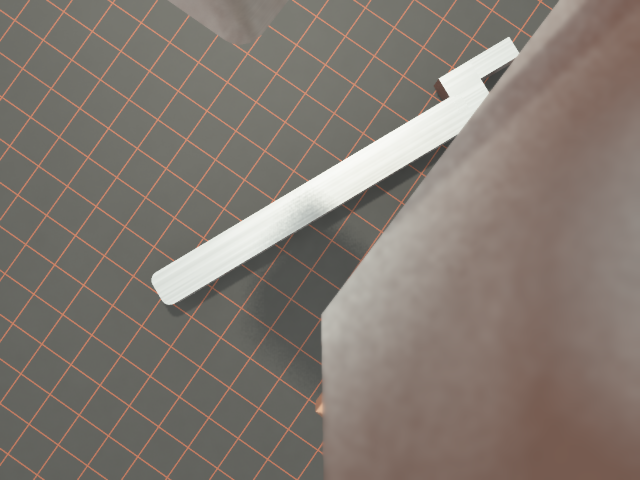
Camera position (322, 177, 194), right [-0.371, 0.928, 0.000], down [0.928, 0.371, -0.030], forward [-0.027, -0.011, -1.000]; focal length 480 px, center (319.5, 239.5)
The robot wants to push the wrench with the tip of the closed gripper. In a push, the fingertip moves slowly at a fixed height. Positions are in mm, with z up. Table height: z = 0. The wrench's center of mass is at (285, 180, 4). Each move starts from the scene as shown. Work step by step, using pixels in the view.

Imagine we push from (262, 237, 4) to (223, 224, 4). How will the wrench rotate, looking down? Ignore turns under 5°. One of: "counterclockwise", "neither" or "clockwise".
Center of mass: (361, 172)
Path: (515, 171) to (519, 70)
Looking along the push, its line passes 61 mm right of the center of mass.
Pushing on the right turns it counterclockwise.
Answer: counterclockwise

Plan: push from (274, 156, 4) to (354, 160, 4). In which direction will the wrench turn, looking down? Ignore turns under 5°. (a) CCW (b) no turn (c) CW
Center of mass: (361, 172)
Path: (313, 122) to (247, 314)
Looking along the push, its line passes 24 mm right of the center of mass.
Pushing on the right turns it counterclockwise.
Answer: a

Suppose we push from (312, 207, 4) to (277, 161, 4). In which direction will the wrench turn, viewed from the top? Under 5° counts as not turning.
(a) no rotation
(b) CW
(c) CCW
Center of mass: (361, 172)
Path: (398, 258) to (324, 135)
Looking along the push, its line passes 5 mm left of the center of mass.
Pushing on the left turns it clockwise.
Answer: b

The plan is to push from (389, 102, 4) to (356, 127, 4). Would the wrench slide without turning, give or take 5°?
Center of mass: (361, 172)
Path: (79, 341) to (168, 288)
Looking along the push, its line passes 1 mm right of the center of mass.
That leaves almost no lever to turn it.
Answer: Yes.

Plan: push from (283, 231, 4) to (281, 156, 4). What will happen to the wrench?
Center of mass: (361, 172)
Path: (480, 214) to (307, 140)
Looking along the push, its line passes 3 mm right of the center of mass.
The fingertip meets that side 36° from head-on, so it slides along it, and the force ends up right of the center of mass.
That turns it counterclockwise.
Answer: It slides, and turns counterclockwise by about 20° (seen from above).
